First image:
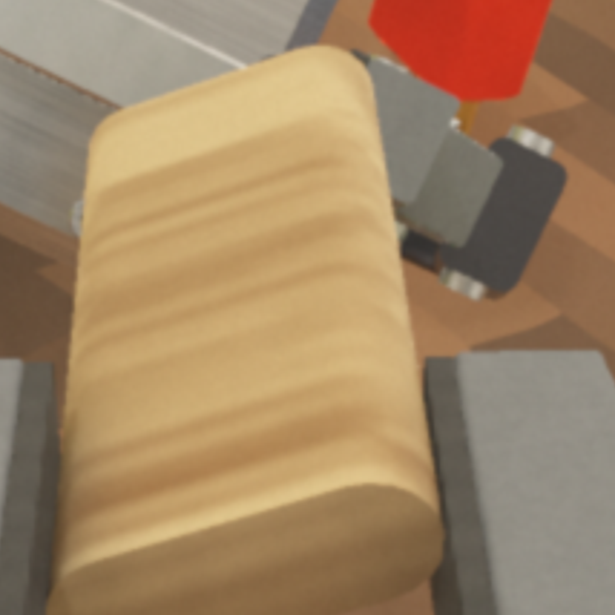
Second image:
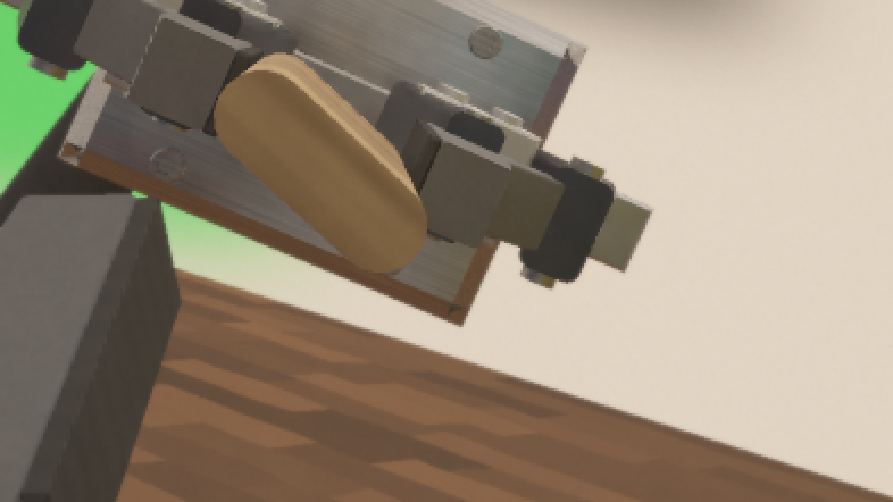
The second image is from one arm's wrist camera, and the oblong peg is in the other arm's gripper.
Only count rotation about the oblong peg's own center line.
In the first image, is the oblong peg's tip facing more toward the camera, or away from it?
Away
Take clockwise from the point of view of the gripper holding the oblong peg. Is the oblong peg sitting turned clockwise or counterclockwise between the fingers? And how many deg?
Counterclockwise, 20°
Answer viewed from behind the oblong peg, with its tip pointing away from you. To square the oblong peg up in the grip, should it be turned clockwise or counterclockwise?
Clockwise
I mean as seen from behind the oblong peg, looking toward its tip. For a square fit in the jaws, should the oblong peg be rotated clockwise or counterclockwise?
Clockwise
